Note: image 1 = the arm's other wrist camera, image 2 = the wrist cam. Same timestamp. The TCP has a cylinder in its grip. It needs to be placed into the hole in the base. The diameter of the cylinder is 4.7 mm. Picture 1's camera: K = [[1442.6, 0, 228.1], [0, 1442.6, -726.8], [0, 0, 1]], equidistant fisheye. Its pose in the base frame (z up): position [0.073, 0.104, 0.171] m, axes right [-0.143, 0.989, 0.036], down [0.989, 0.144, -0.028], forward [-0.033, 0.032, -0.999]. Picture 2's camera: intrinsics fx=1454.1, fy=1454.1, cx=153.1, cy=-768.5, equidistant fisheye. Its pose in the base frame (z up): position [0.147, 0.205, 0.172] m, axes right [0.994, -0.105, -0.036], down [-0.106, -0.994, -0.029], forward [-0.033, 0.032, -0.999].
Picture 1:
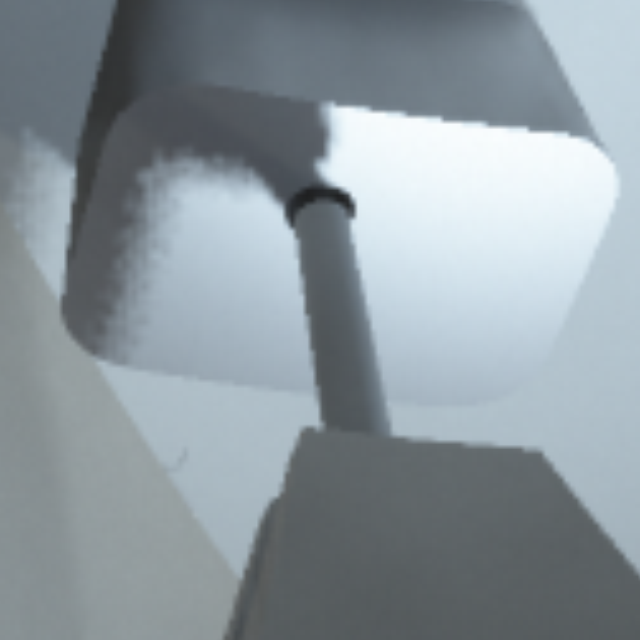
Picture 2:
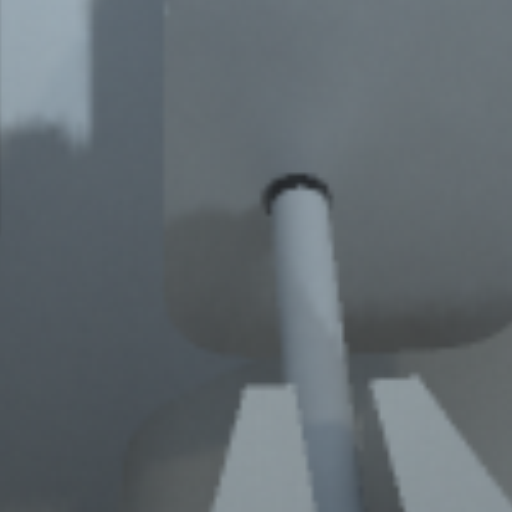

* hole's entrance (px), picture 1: [320, 211]
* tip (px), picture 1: [321, 221]
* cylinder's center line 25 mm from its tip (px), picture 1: [354, 414]
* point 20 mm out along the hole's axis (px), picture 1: [345, 357]
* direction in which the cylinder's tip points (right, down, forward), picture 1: [-0.04, 0.02, 1.00]
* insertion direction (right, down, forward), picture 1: [-0.04, 0.03, 1.00]
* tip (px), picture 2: [299, 208]
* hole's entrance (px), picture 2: [295, 201]
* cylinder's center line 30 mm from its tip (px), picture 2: [322, 449]
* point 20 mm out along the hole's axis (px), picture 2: [309, 349]
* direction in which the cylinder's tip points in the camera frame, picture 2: [0.03, 0.03, 1.00]
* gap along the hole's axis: 1.3 mm
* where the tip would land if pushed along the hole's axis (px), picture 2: [298, 200]
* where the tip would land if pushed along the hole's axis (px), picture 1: [320, 213]
